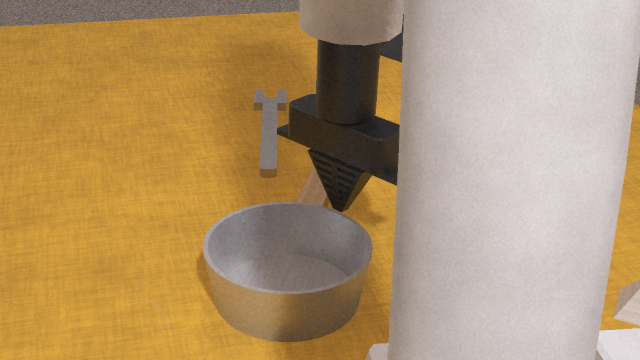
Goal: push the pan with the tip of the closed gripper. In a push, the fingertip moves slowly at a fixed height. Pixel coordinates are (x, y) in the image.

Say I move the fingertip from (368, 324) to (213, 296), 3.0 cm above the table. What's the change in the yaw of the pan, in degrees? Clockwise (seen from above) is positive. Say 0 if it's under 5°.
37
